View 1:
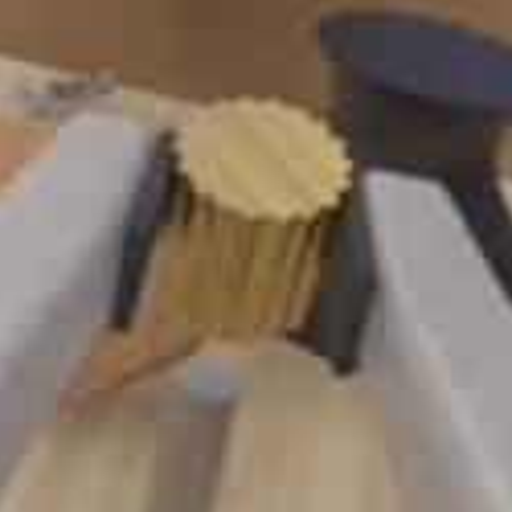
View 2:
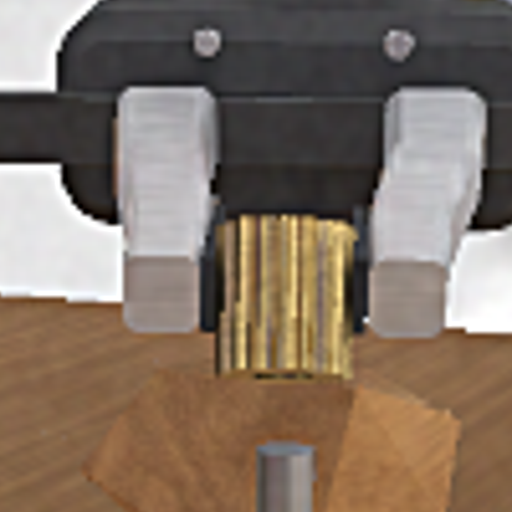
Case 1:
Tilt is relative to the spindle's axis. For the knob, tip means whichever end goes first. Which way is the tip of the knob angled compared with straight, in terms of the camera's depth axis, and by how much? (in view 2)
Toward the camera, 17°
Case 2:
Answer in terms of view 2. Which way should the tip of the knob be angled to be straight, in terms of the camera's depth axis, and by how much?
Away from the camera, 17°
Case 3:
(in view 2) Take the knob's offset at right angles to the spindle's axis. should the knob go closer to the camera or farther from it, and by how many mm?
farther from the camera, 3.7 mm
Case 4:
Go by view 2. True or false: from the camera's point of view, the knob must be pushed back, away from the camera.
True
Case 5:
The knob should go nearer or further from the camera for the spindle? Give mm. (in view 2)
Further, 3.7 mm.
